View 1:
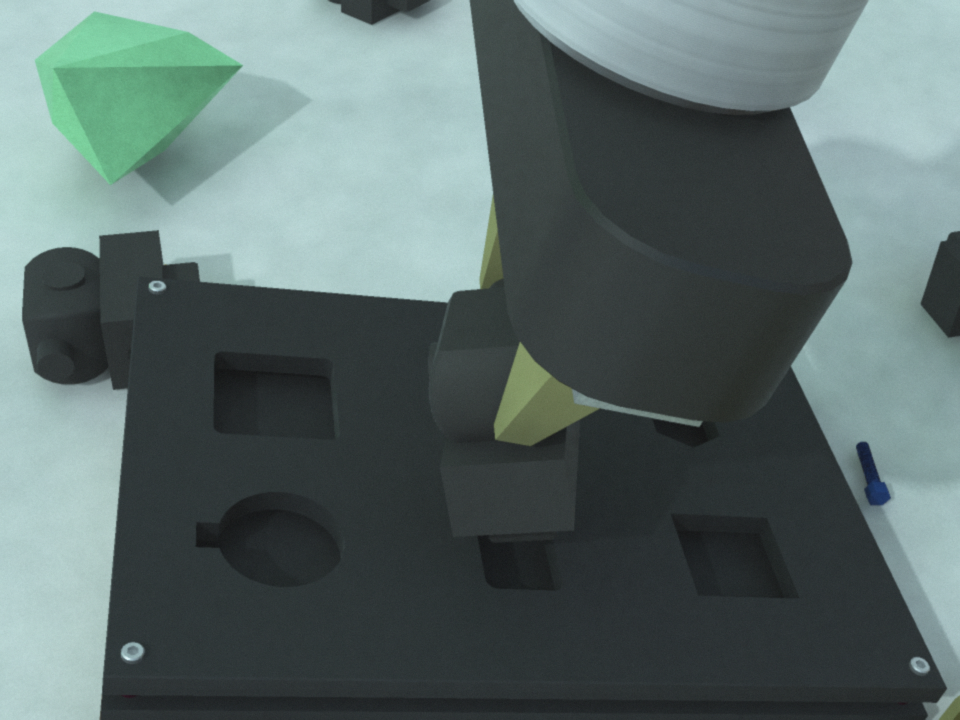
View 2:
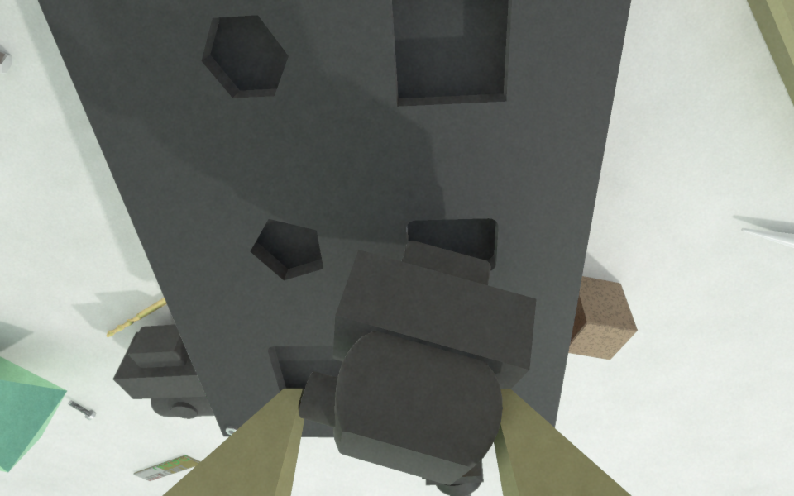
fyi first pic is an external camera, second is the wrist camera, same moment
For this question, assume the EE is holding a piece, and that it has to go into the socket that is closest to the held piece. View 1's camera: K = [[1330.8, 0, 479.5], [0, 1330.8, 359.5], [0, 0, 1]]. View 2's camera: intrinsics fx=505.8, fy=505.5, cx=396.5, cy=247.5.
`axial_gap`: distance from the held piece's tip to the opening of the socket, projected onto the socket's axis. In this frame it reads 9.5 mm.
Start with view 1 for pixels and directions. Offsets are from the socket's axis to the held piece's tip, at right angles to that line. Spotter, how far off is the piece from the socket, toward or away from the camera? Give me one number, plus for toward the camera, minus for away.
-2.4 mm
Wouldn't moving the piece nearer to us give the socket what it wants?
Yes
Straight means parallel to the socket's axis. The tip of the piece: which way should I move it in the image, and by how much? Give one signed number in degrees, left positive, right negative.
22°
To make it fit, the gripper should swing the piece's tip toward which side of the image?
Left
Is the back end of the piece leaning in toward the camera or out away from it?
away
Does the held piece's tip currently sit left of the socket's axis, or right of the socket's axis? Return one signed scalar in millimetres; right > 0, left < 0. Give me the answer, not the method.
-0.7
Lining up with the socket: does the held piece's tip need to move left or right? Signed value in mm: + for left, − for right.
-0.7
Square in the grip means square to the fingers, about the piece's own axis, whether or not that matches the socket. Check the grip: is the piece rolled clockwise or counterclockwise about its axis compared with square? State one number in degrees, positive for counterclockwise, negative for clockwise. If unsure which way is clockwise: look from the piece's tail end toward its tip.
-7
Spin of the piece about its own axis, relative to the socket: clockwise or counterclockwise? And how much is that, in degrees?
clockwise, 14°
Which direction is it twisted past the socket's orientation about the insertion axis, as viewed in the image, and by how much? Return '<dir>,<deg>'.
clockwise,14
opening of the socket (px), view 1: (517, 546)
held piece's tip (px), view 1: (526, 512)
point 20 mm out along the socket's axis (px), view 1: (537, 488)
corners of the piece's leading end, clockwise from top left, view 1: (498, 486), (560, 482), (555, 539), (490, 543)
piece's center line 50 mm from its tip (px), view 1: (497, 327)
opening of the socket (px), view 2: (452, 246)
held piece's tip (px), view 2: (444, 265)
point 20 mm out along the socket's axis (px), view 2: (454, 290)
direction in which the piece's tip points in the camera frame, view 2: [0.24, -0.79, 0.56]
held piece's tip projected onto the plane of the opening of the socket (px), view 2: (443, 246)
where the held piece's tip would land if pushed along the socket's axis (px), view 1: (517, 539)
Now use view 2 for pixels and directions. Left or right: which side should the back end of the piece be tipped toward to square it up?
Right
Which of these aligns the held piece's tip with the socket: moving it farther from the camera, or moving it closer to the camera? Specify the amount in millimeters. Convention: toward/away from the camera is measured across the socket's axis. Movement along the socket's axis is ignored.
farther, 0.4 mm
